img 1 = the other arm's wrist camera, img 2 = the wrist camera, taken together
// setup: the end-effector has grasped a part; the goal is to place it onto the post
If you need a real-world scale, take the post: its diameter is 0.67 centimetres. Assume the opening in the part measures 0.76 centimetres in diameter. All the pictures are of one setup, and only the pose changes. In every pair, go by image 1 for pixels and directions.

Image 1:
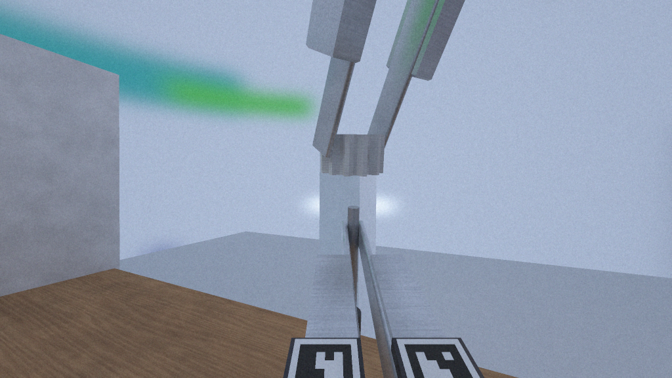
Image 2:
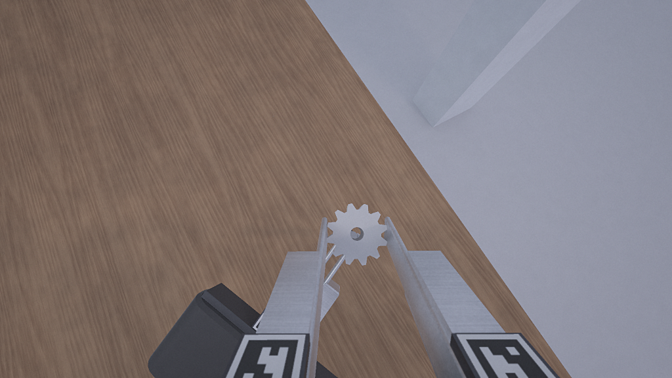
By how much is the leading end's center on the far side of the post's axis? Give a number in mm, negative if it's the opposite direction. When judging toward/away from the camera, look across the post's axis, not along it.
1.9
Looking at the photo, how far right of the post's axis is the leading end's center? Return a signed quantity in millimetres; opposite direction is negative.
-1.7

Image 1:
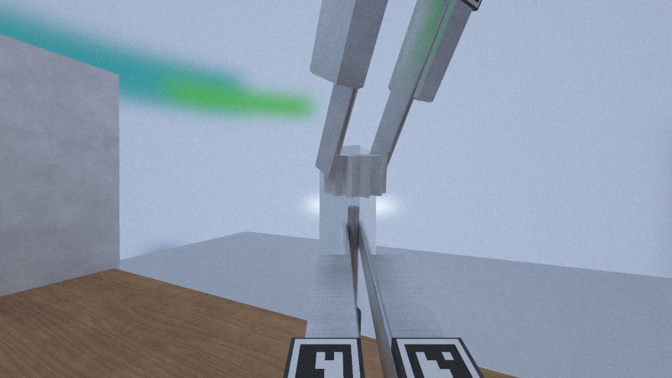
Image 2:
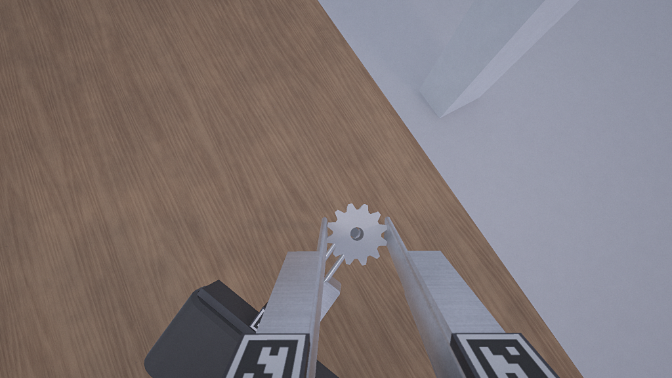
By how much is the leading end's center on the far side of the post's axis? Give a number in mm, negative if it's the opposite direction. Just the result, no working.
0.0
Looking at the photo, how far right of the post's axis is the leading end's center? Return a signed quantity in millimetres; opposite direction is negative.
0.0

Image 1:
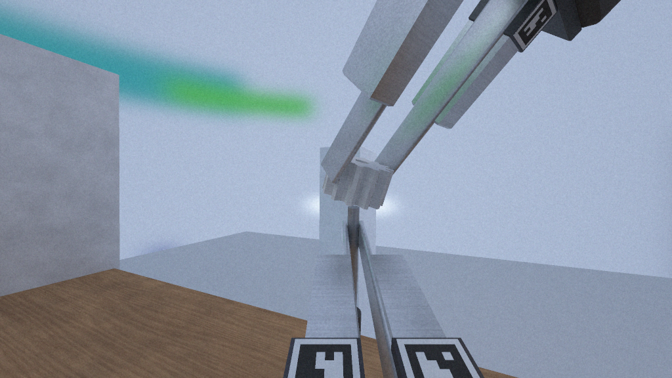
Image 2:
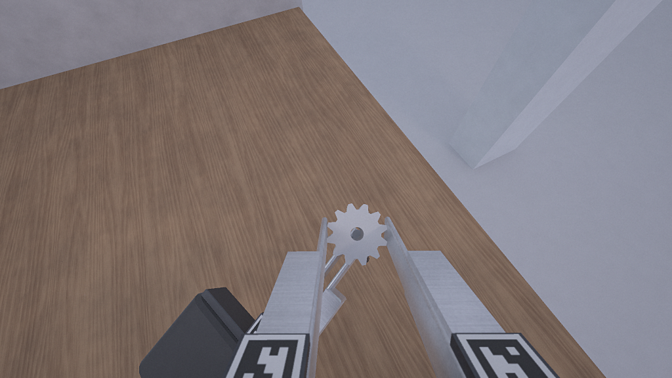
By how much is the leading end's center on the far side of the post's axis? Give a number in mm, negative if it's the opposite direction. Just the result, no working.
-0.7
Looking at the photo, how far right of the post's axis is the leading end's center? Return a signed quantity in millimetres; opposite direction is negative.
-1.0

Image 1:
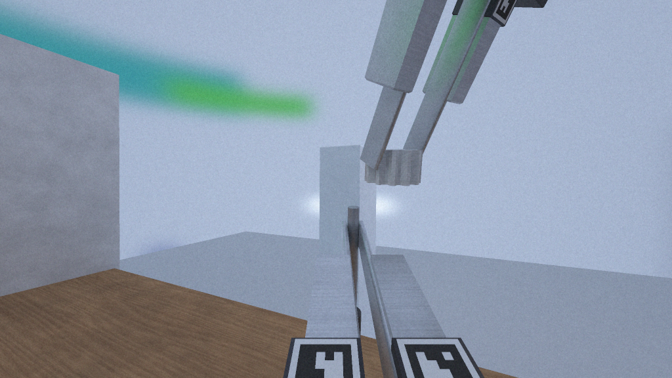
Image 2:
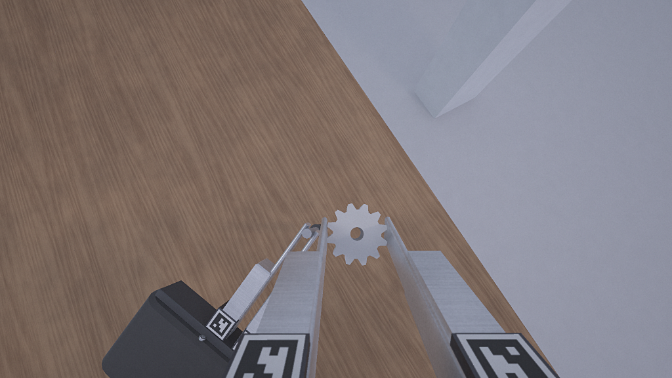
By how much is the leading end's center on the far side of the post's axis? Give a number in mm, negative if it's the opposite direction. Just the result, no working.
24.1
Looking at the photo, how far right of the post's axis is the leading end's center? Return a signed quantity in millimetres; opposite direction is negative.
22.1

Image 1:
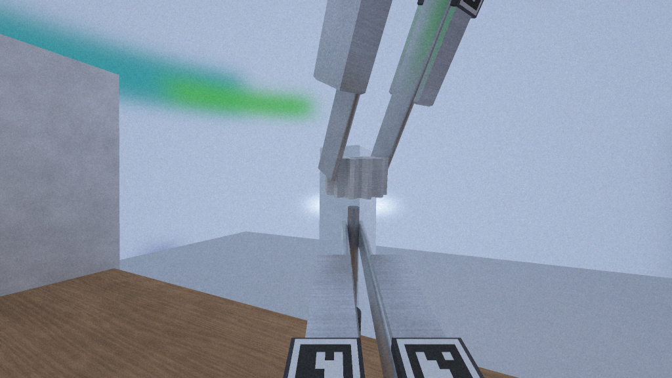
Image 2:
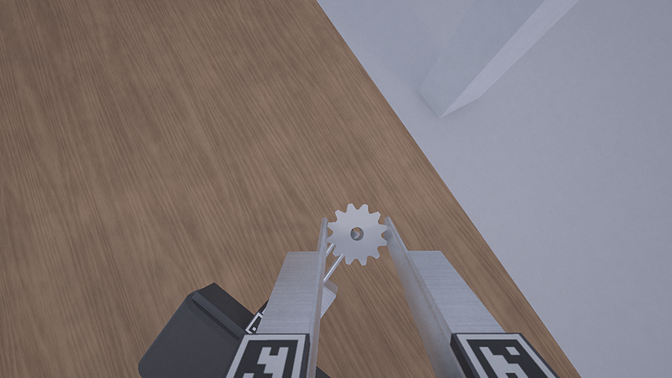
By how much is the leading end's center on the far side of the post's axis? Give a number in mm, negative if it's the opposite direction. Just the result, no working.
3.2
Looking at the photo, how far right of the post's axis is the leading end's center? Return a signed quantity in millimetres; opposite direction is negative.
1.0

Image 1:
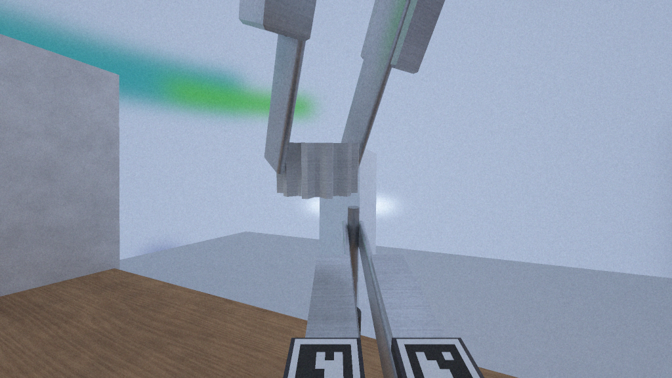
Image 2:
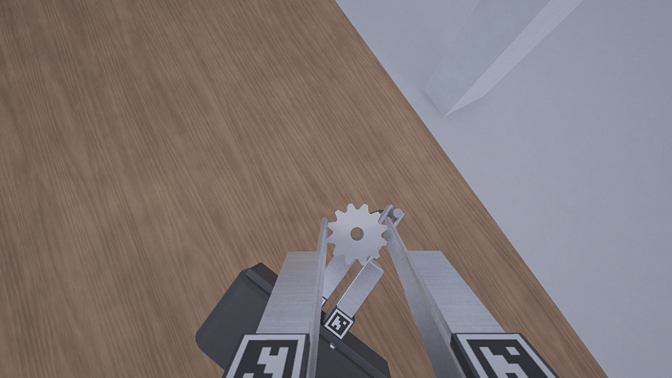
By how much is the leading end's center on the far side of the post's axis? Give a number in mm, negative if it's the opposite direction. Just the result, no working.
-29.6
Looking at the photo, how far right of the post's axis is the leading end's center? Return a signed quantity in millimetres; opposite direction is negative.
-17.8
